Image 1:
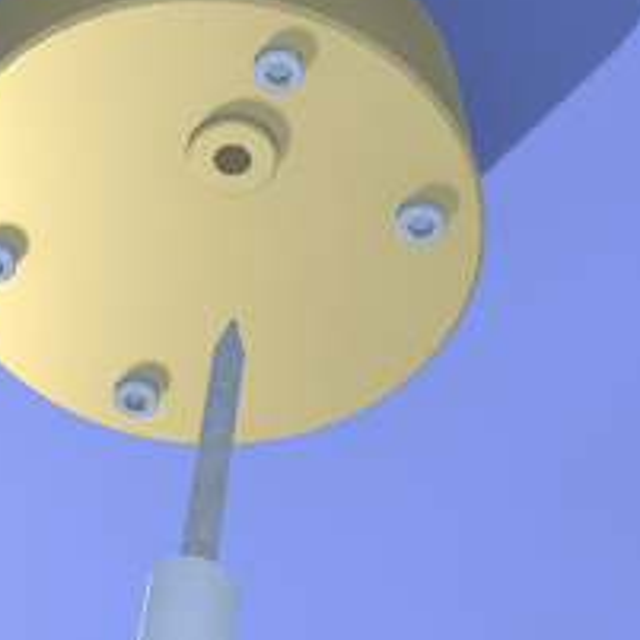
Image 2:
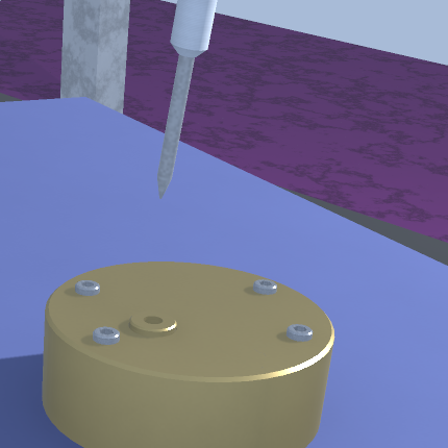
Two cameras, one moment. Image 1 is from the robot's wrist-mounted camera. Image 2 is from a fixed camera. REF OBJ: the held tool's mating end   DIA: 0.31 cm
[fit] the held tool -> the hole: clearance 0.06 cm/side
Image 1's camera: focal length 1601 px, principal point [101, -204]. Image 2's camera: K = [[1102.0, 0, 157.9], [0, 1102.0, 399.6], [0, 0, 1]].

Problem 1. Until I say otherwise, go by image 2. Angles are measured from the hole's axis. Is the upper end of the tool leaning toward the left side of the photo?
No

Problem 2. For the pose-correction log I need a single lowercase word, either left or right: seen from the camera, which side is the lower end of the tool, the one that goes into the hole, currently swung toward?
left

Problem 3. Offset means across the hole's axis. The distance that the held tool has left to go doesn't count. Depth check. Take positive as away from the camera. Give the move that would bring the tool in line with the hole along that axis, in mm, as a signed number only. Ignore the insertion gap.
+1.1

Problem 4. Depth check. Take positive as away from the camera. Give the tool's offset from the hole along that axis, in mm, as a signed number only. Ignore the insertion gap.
-1.1

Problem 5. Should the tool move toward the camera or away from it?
away

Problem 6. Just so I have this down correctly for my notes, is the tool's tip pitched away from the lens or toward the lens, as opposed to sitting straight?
Away

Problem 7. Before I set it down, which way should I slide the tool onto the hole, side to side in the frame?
Right

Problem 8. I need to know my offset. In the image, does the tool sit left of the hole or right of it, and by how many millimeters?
Left of it, 0.6 mm
